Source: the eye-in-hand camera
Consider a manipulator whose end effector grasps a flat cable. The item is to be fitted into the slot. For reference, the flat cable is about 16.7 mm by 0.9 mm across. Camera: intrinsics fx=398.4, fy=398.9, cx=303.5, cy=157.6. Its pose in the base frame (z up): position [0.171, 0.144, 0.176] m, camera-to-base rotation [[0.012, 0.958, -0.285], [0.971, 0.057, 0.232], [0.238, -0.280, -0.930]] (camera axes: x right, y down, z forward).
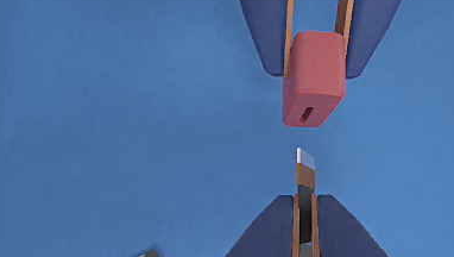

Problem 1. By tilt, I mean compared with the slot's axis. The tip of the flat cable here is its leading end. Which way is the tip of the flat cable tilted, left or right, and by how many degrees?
Left, 2 degrees
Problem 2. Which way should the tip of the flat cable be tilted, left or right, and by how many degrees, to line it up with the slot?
Right, 2 degrees
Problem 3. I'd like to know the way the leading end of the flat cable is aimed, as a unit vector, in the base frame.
[-0.99, -0.03, 0.11]
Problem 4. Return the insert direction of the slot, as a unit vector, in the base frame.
[-0.99, 0.00, 0.12]
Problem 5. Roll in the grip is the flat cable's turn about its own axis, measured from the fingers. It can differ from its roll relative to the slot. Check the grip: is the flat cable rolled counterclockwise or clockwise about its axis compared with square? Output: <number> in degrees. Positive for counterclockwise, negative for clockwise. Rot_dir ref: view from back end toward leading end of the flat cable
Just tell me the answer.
15
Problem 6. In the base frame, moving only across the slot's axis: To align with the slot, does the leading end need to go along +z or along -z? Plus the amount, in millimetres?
+z, 2.3 mm
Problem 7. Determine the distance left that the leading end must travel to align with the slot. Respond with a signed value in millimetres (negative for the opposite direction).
0.4
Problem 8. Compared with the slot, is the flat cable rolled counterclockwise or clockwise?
Counterclockwise
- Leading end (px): [306, 153]
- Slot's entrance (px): [305, 116]
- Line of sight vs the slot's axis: 74 degrees
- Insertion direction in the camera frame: [0.02, -0.98, 0.18]
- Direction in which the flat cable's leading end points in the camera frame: [-0.01, -0.99, 0.17]
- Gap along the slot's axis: 10.5 mm
